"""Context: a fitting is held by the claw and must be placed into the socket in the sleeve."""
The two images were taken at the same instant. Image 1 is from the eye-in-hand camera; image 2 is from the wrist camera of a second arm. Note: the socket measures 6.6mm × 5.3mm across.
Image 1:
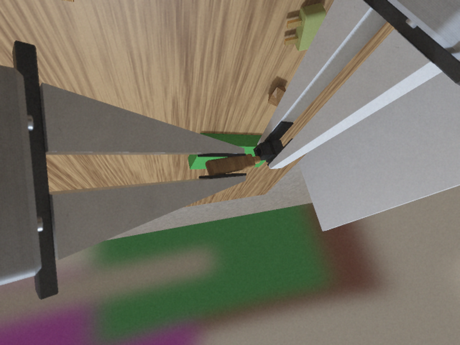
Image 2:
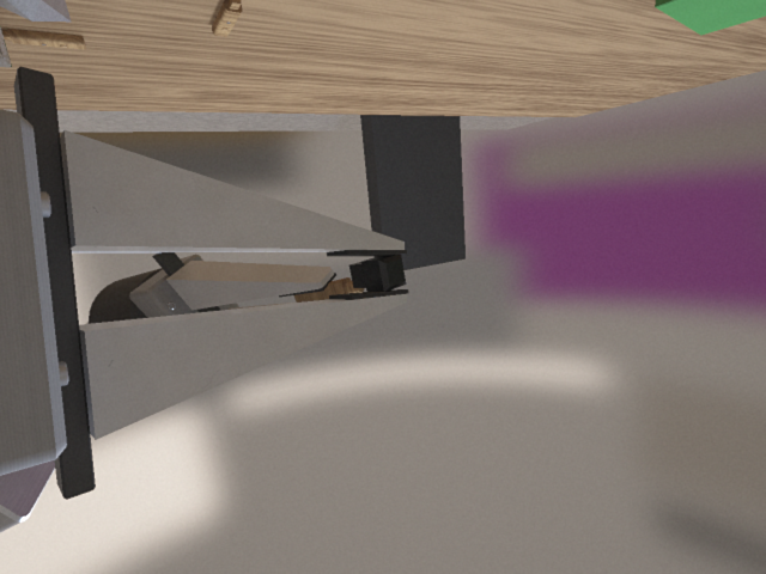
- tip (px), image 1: (257, 159)
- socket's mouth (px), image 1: (258, 152)
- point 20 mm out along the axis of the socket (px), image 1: (237, 153)
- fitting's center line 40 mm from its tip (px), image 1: (219, 166)
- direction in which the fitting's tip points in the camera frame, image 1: [0.72, -0.18, 0.67]
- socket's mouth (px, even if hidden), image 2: (359, 273)
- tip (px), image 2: (360, 285)
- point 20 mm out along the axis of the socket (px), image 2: (333, 274)
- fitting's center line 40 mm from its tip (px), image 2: (309, 297)
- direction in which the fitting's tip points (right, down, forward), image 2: [0.74, -0.13, -0.66]
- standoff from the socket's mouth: 2.2 mm
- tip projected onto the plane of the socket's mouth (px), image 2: (363, 285)
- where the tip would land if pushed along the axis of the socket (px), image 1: (259, 159)

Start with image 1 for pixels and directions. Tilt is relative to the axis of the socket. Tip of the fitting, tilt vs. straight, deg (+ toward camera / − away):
-9°

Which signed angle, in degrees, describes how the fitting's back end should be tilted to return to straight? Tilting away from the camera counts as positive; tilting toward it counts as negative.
+9°

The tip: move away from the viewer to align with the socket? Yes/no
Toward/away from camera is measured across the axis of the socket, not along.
yes

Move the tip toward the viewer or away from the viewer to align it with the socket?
away

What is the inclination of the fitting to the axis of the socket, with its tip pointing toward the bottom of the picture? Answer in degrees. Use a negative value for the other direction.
-4

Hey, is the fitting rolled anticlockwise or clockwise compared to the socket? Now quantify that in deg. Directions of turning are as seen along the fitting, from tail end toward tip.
clockwise, 4 deg

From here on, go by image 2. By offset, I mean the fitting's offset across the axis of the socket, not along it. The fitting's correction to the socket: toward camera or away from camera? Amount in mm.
Toward camera, 2.5 mm.

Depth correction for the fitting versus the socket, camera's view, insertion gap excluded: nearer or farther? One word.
nearer
